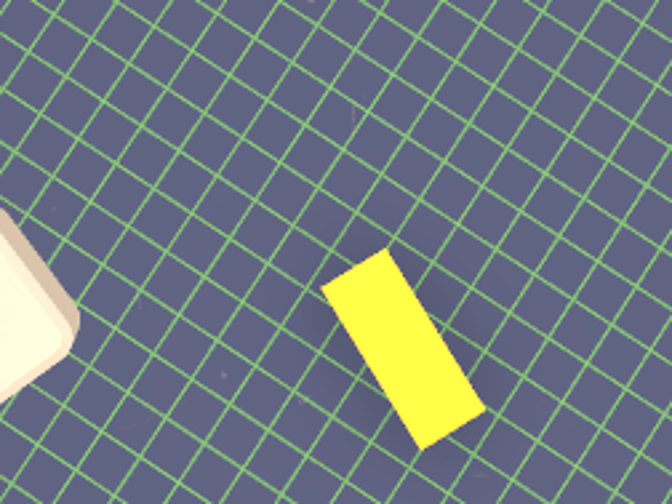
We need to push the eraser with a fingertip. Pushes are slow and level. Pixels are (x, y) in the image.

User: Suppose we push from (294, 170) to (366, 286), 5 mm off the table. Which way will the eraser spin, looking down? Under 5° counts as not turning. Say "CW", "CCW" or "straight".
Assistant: straight
